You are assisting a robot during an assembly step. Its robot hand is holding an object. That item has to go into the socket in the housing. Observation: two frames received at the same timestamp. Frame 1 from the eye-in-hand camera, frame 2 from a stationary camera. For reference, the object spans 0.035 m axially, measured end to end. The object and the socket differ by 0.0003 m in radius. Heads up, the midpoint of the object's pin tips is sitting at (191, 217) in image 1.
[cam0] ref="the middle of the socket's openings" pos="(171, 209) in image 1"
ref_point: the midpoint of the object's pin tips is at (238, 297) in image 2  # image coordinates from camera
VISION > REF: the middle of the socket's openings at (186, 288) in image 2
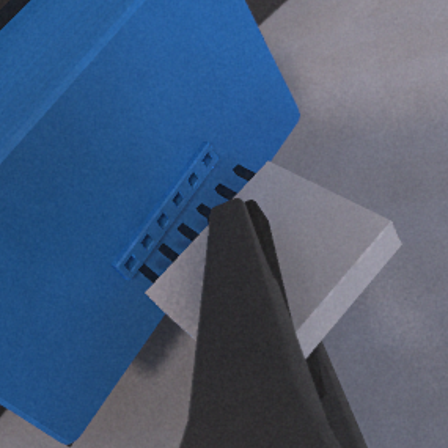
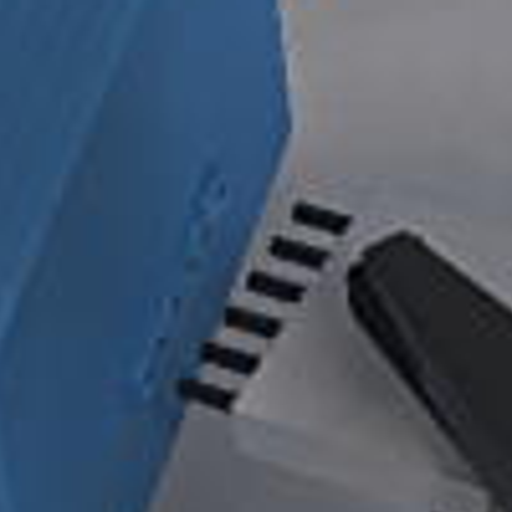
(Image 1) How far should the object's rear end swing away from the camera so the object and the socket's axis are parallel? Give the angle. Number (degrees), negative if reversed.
5
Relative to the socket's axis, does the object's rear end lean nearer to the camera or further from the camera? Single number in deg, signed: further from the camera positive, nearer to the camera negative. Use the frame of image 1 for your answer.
-5
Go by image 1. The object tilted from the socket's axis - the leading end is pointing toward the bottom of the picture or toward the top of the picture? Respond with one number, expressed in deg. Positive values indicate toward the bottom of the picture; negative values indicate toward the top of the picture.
-10
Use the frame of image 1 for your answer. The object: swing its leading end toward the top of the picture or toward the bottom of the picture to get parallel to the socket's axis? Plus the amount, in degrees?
10 degrees down
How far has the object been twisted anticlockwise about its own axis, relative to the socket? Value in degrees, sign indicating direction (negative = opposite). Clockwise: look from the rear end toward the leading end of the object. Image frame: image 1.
0
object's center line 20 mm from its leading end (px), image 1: (262, 266)
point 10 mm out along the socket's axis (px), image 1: (209, 223)
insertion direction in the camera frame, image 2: [-0.97, -0.18, 0.16]
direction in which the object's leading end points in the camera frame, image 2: [-0.91, -0.33, 0.26]
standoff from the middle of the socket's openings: 5.5 mm
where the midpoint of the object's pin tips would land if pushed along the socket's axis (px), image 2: (185, 289)
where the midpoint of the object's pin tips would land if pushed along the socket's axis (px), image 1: (170, 210)
